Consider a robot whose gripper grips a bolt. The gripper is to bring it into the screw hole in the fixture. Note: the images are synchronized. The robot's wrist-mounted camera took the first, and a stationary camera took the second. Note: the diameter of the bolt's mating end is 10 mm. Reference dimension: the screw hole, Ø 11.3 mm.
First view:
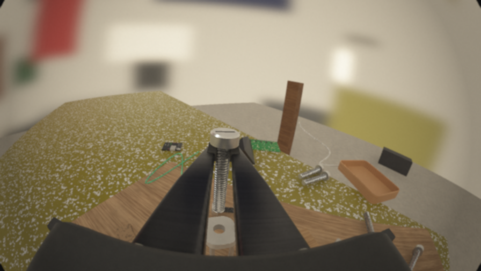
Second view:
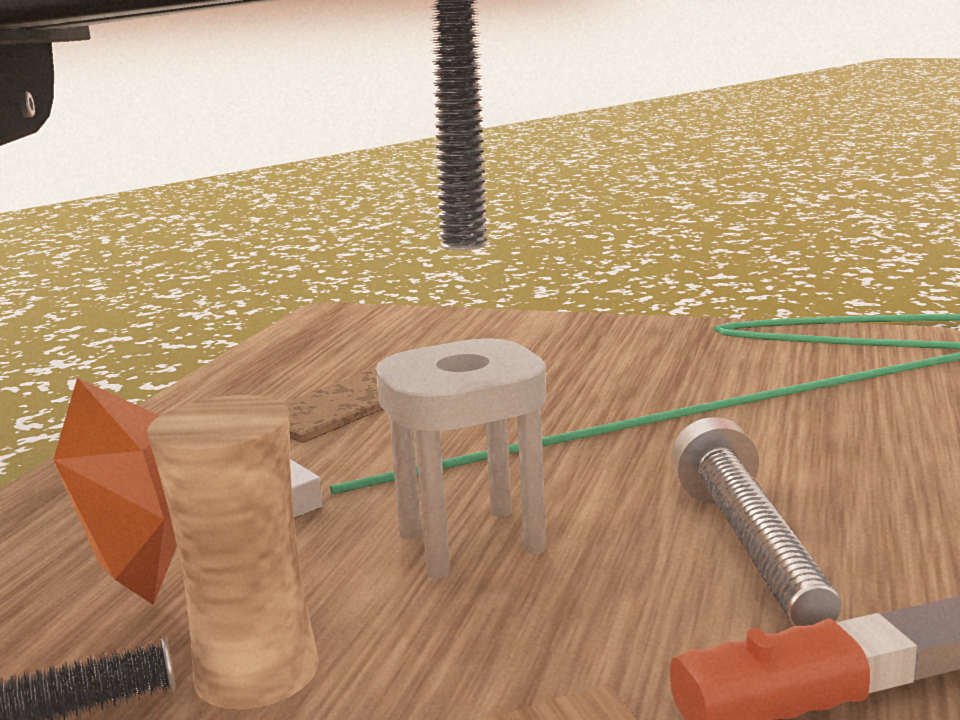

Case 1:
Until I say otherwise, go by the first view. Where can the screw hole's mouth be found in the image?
(219, 228)
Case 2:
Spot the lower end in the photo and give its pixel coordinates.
(218, 209)
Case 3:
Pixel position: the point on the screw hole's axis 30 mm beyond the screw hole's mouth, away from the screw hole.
(220, 206)
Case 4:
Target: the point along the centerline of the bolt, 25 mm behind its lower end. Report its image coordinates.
(220, 185)
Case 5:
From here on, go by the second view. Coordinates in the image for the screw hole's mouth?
(462, 362)
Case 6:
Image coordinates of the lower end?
(463, 245)
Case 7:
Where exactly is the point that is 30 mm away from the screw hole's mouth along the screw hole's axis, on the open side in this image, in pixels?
(453, 222)
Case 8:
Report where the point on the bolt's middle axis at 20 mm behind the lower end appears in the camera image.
(460, 146)
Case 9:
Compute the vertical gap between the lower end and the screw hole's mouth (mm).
24.9
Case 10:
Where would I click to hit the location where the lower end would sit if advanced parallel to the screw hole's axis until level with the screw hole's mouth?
(470, 360)
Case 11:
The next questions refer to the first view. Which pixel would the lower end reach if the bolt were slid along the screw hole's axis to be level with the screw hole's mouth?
(218, 227)
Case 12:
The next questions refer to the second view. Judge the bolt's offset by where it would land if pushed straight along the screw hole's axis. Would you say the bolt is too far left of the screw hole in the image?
No
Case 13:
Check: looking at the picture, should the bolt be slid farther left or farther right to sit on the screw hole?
Farther left
